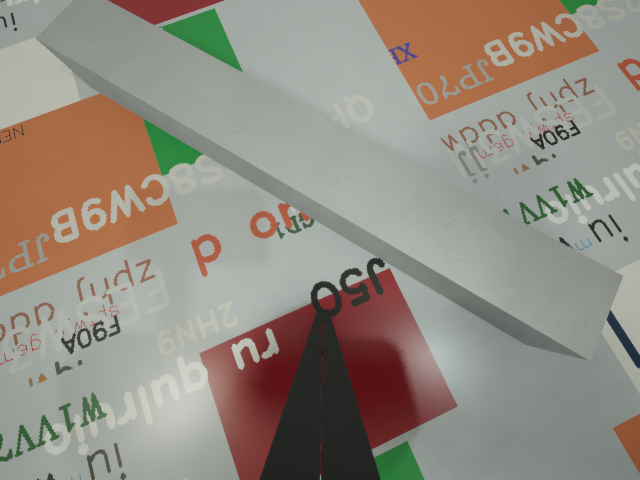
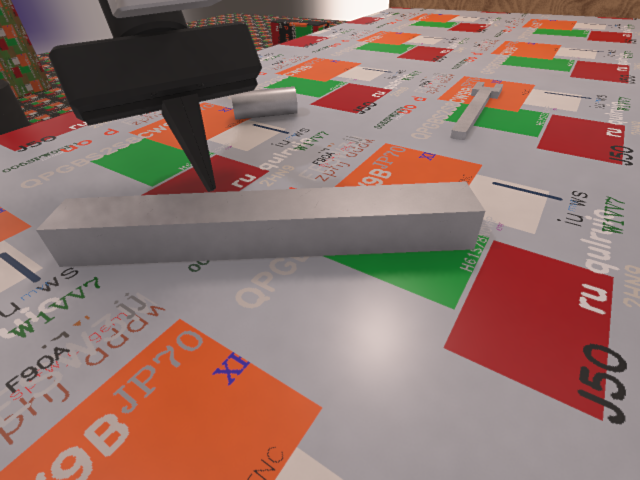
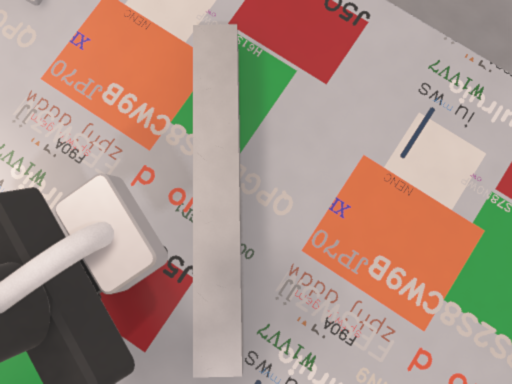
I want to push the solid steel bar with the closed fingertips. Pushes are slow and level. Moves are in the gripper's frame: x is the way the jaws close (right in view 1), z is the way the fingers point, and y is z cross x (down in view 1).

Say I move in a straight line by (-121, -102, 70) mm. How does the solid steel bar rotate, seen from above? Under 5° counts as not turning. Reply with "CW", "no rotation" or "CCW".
no rotation
